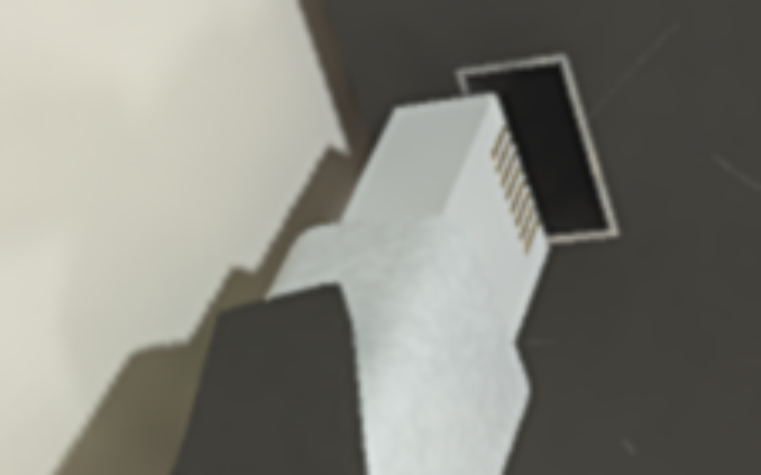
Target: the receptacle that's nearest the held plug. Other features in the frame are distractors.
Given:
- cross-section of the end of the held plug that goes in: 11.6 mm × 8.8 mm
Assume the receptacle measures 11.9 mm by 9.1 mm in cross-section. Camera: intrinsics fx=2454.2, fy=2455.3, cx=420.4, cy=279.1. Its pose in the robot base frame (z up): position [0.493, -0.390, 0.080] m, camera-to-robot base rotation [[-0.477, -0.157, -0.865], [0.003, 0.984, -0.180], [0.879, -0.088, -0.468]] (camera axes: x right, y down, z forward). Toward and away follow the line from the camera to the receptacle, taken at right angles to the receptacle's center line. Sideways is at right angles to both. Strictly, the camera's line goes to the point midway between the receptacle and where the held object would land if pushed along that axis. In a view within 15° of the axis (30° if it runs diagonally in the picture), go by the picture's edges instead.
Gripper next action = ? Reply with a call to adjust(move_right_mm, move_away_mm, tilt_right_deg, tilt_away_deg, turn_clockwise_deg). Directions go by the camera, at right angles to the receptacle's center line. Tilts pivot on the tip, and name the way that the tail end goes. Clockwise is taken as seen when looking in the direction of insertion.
adjust(2.2, -2.1, -10, -1, -2)
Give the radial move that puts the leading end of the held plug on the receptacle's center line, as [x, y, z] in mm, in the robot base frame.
[-0.3, 0.3, 3.0]
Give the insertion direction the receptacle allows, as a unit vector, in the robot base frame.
[-0.80, -0.61, 0.00]
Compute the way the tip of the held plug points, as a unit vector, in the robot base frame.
[-0.70, -0.71, -0.09]
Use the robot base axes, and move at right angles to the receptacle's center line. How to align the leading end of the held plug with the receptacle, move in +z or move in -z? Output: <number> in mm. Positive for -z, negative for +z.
-3
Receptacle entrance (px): [537, 152]
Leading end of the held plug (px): [473, 176]
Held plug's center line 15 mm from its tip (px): [413, 319]
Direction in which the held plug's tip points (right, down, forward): [0.25, -0.58, 0.77]
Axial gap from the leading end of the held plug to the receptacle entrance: 4 mm
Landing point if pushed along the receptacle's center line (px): [493, 152]
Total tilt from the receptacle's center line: 9.8°
